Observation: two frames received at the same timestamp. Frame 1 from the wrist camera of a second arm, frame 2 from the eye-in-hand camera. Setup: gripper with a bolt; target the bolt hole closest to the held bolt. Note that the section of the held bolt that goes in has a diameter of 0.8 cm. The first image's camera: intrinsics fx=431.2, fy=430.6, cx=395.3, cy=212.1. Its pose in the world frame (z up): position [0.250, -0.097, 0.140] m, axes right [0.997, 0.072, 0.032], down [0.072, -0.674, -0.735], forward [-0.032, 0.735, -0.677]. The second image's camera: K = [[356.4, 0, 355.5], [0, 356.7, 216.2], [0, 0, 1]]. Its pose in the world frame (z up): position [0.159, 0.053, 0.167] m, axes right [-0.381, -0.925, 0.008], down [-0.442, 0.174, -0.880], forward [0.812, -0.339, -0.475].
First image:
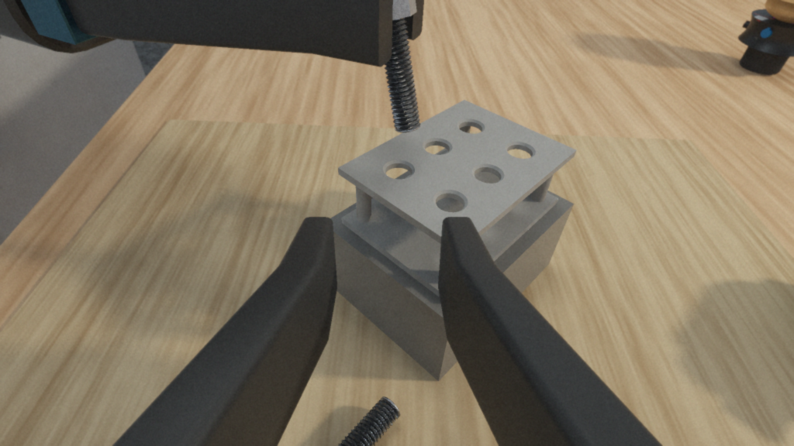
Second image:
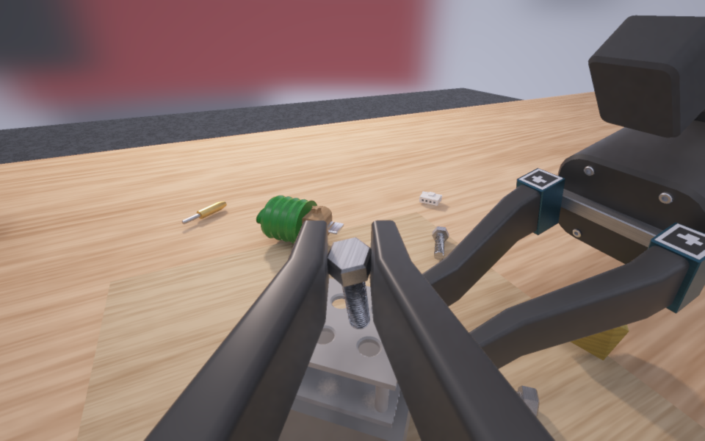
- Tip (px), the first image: [407, 128]
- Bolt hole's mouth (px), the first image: [398, 169]
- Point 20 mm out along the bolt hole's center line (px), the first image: [401, 112]
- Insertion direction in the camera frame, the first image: [-0.03, 0.74, 0.68]
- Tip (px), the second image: [359, 320]
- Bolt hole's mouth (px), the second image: [369, 346]
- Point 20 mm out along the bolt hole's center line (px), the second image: [370, 306]
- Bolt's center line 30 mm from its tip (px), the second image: [351, 269]
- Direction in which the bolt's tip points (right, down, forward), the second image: [0.09, 0.72, 0.69]
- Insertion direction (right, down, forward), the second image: [-0.01, 0.88, 0.47]
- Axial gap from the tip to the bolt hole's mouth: 12.9 mm
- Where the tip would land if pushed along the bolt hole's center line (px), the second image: [359, 345]
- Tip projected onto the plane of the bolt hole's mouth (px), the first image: [405, 163]

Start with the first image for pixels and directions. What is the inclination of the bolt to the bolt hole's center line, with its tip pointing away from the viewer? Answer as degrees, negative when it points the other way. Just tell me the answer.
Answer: -12

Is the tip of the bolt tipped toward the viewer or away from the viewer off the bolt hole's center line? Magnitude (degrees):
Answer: Toward, 12°

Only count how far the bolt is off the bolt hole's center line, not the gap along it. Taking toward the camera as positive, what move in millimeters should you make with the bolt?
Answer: 3.3 mm

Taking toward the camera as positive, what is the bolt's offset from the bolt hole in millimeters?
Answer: -3.3 mm

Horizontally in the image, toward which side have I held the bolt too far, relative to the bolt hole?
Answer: The right.

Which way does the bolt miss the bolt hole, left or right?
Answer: right

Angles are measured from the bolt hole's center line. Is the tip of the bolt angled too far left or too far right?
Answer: Too far right

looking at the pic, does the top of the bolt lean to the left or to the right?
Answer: left

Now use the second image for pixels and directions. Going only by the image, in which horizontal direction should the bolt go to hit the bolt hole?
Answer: Rightward

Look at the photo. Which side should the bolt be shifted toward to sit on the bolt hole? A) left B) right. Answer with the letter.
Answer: B
